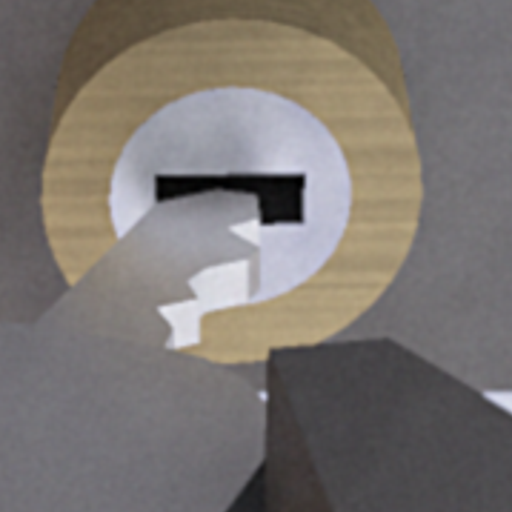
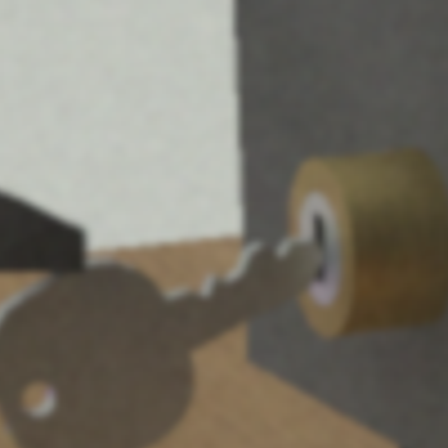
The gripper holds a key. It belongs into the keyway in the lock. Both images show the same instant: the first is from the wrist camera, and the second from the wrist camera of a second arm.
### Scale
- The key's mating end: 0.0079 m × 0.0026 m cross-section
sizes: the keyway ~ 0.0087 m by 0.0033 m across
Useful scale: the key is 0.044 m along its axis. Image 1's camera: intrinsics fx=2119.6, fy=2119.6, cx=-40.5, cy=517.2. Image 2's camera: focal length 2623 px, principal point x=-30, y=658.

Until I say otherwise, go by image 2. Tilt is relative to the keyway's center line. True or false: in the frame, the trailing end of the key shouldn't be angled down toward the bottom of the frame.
True

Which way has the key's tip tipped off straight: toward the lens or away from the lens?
Toward the lens, by 6°.

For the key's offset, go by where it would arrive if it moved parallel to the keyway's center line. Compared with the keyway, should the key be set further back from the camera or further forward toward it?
Further back

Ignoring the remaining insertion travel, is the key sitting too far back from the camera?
No.
